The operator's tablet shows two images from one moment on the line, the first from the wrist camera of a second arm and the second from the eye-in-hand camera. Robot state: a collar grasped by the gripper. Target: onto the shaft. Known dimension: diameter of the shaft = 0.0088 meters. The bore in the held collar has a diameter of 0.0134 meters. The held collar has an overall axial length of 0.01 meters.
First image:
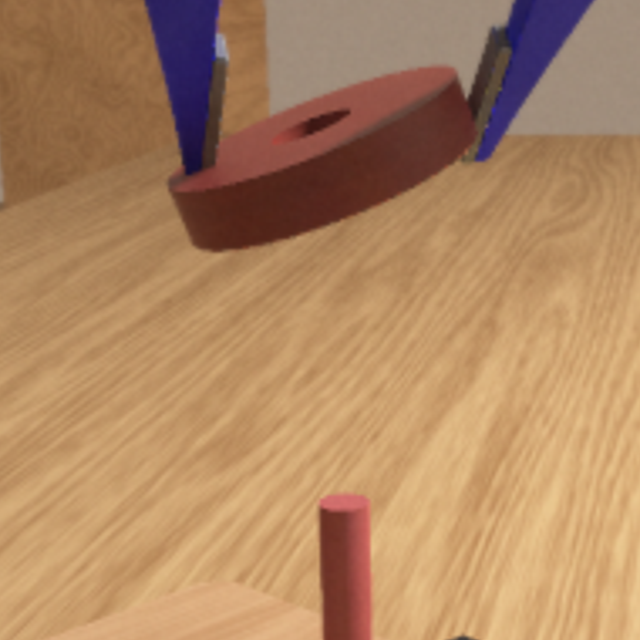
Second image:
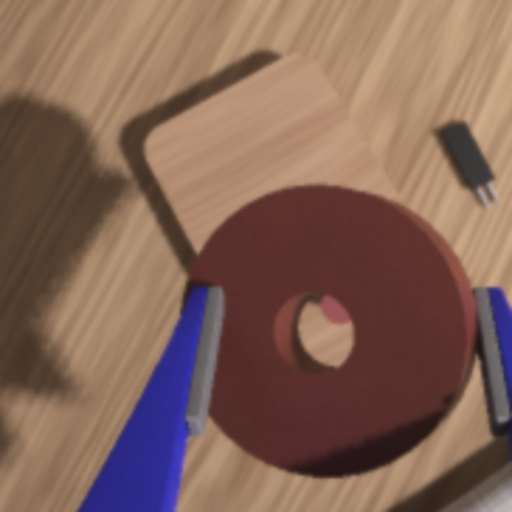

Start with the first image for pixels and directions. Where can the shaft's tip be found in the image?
[343, 502]
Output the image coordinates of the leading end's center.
[333, 186]
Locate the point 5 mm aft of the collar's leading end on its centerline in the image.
[322, 156]
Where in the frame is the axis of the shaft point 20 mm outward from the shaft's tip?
[340, 387]
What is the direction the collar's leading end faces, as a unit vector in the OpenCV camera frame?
[0.34, 0.85, 0.41]
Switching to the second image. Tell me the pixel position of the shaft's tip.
[339, 306]
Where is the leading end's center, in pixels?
[335, 328]
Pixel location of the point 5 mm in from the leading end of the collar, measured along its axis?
[324, 330]
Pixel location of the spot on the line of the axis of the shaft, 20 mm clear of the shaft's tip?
[339, 313]
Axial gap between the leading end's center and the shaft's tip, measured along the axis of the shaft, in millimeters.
52.6 mm
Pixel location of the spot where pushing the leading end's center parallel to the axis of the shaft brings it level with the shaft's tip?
[339, 306]
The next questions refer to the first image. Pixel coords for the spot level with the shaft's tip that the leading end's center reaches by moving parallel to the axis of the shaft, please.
[342, 502]
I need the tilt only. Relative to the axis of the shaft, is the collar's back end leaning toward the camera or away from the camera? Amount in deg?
Toward, 4 degrees
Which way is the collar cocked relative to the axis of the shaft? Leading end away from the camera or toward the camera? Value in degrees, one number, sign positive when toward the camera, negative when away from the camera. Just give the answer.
-4
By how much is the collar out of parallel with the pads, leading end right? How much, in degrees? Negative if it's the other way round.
+20
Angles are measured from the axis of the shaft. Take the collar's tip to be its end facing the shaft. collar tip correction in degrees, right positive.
-19
